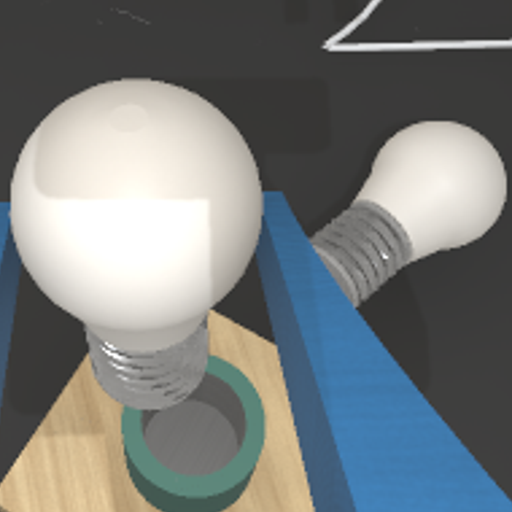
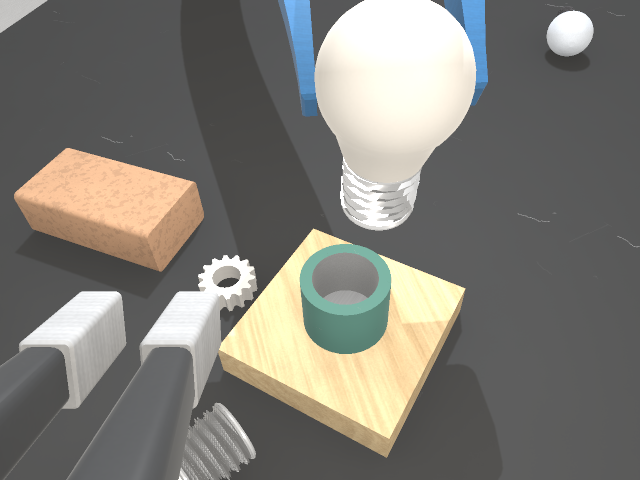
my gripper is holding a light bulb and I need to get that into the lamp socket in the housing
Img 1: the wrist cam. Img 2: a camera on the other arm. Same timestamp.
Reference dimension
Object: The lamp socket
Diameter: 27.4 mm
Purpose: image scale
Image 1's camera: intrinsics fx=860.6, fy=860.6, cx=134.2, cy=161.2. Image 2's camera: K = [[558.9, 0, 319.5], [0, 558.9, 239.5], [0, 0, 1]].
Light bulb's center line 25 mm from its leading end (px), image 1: (144, 295)
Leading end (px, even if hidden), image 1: (149, 358)
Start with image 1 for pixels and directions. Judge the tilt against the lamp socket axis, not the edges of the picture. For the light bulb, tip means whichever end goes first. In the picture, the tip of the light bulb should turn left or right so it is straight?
left
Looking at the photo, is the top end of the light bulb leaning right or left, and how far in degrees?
Left, 3°
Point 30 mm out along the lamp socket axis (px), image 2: (345, 226)
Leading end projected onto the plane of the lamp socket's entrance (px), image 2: (372, 279)
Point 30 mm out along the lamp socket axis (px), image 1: (198, 383)
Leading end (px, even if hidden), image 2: (376, 202)
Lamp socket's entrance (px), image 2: (345, 277)
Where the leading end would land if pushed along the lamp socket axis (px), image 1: (150, 415)
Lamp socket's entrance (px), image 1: (193, 421)
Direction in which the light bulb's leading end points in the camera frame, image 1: [0.06, 0.66, 0.75]
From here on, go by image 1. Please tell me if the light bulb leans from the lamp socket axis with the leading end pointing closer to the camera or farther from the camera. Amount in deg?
8° closer
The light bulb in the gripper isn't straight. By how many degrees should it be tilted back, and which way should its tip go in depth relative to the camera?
8°, tip away from the camera
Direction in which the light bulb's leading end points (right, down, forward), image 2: [0.00, 0.56, 0.83]
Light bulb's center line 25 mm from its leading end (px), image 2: (383, 153)
